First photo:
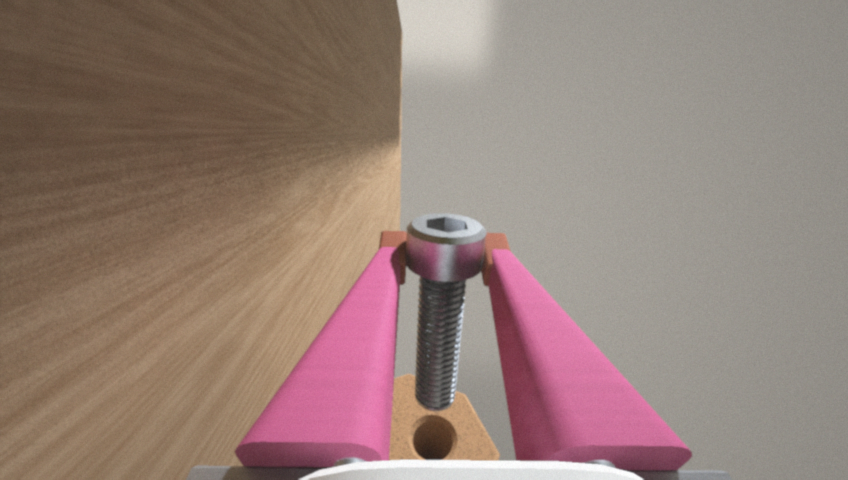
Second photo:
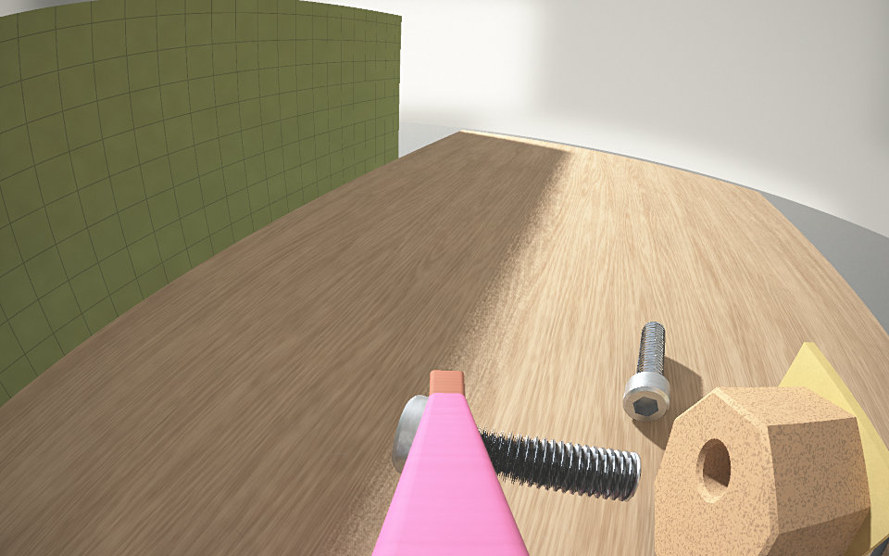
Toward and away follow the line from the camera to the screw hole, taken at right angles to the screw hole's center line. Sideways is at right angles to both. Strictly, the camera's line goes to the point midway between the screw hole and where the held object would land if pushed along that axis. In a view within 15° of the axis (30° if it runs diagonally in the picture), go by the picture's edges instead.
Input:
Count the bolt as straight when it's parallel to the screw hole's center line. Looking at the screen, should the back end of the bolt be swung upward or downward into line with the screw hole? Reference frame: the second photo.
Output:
downward
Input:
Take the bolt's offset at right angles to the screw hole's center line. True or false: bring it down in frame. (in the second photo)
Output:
False
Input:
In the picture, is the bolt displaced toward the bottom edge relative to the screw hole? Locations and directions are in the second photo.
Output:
Yes
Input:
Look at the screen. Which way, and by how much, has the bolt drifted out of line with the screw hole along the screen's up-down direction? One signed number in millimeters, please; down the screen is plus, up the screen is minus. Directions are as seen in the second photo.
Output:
+0.8 mm
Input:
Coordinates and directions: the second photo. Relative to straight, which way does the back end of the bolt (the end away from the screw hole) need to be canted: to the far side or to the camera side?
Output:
Camera side
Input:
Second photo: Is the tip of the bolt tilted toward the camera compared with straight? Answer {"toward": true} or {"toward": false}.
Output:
{"toward": true}
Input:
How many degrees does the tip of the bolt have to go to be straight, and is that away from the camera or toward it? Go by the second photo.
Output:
4°, away from the camera
